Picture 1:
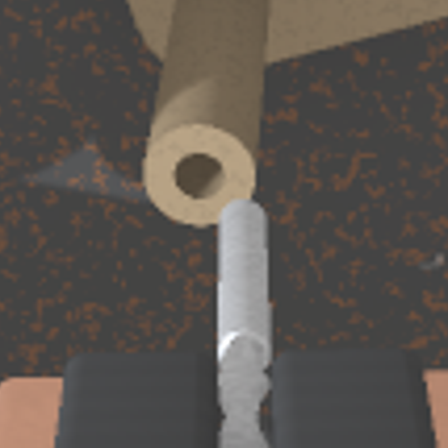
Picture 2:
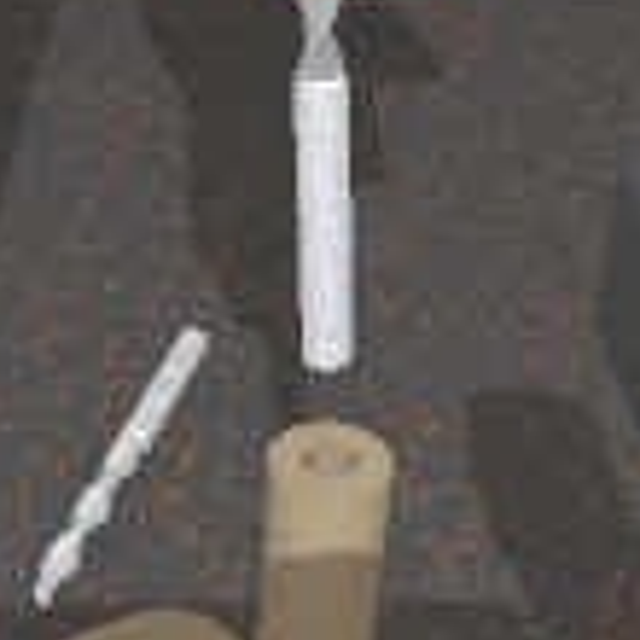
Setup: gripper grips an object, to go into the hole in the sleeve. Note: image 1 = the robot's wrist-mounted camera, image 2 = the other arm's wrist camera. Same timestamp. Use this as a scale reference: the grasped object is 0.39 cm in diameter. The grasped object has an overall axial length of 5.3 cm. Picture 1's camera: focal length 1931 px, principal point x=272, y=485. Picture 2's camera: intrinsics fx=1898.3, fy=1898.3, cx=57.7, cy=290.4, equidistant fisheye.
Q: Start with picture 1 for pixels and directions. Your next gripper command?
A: Tilt the object's rear end 2 degrees left and 4 degrees away from the camera, pivoting on its leading end. Shift the object 4.0 mm left. Then guide it straight in.
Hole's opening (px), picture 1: x=199, y=176
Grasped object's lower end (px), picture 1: x=242, y=218
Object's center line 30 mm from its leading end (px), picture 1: x=245, y=397
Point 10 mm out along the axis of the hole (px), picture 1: x=191, y=232
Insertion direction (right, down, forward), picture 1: [0.03, -0.59, 0.80]
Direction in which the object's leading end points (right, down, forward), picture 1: [-0.02, -0.54, 0.84]
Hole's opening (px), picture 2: x=331, y=459
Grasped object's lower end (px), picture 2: x=327, y=359
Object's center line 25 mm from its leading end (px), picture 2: x=319, y=58
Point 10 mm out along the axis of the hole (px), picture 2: x=340, y=351
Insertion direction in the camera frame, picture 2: [0.02, 0.84, 0.54]
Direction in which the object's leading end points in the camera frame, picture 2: [0.09, 0.86, 0.50]
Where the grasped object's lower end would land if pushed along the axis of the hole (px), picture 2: x=322, y=428
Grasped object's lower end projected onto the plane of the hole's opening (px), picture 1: x=245, y=182
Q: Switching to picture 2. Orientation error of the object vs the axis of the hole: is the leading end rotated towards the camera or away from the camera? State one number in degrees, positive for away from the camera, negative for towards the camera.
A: -1
